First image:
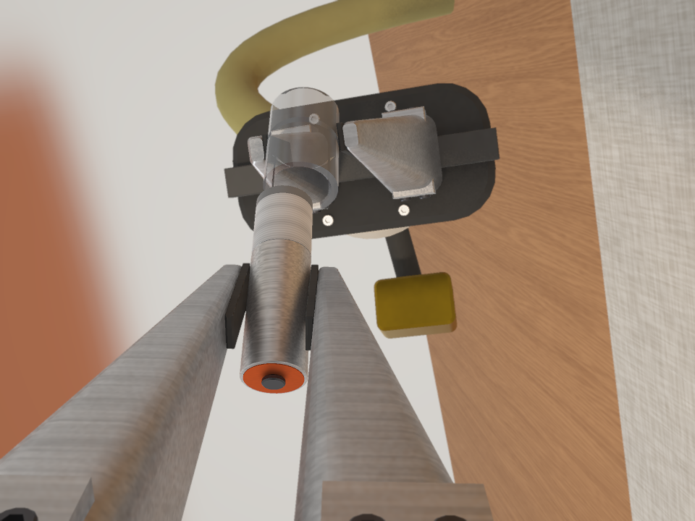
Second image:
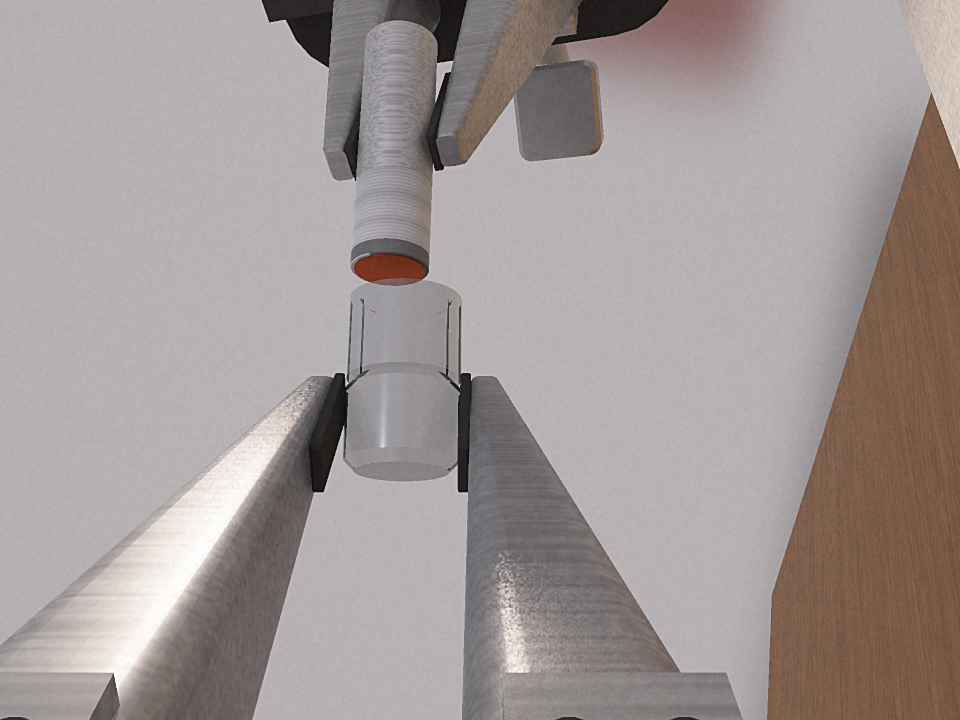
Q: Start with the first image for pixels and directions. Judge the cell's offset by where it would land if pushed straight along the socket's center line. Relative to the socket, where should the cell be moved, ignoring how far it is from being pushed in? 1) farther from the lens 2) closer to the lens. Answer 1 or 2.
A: 1
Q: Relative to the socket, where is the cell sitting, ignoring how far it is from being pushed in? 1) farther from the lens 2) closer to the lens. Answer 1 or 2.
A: 2
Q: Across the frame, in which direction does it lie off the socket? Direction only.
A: left
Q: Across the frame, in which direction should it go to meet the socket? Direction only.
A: right
